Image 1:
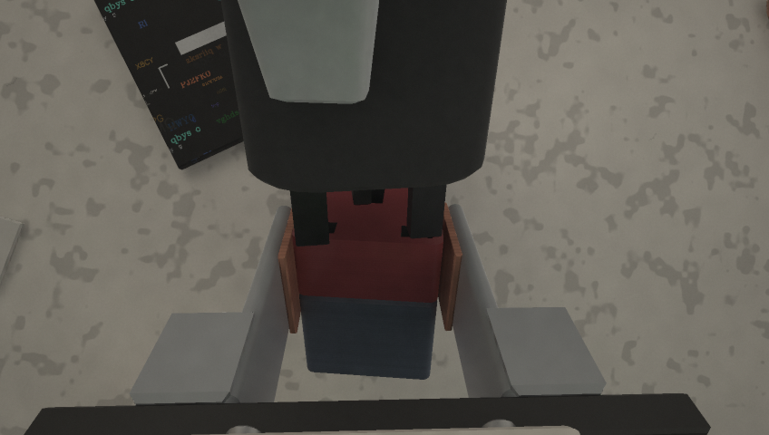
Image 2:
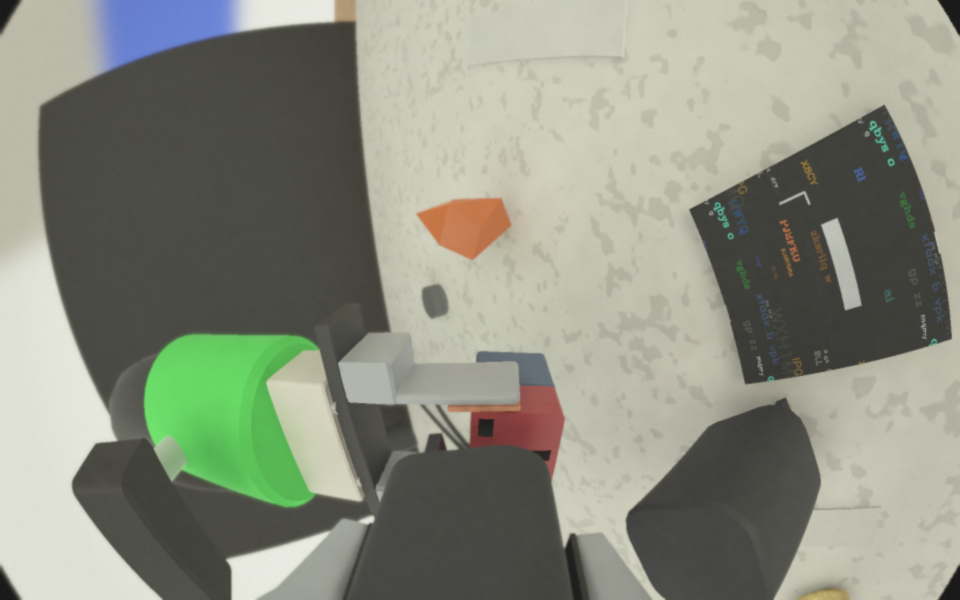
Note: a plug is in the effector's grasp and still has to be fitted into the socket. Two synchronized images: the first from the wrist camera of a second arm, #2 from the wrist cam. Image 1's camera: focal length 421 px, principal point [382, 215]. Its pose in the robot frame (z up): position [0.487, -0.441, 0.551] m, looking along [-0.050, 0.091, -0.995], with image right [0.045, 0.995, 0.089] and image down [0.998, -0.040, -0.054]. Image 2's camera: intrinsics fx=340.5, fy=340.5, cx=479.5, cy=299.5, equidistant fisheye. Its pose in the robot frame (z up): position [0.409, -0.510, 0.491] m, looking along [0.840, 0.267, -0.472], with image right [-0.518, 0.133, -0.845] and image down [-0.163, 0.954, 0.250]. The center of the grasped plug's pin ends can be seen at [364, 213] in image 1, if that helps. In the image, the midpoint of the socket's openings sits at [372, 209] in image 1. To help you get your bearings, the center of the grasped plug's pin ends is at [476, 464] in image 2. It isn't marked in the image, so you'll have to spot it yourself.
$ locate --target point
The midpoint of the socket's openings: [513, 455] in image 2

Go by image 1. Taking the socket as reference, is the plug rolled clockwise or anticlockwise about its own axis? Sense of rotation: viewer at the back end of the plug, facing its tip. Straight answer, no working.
Anticlockwise
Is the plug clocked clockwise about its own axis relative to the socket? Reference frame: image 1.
No
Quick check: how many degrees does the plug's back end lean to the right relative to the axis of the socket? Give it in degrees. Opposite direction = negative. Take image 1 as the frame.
0
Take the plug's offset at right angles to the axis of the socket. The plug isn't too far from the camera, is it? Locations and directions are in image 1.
No, it isn't.
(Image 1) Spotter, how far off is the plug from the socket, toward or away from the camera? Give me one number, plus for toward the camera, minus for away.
+11.5 mm
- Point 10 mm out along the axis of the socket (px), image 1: [372, 172]
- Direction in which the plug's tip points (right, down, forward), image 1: [-0.01, 0.86, 0.50]
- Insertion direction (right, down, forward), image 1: [-0.01, 0.86, 0.50]
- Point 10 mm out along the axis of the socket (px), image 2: [515, 477]
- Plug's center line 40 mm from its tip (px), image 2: [470, 578]
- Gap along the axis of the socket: 5.4 mm
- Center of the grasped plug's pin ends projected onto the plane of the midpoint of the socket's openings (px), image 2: [477, 452]
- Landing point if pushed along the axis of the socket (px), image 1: [364, 234]
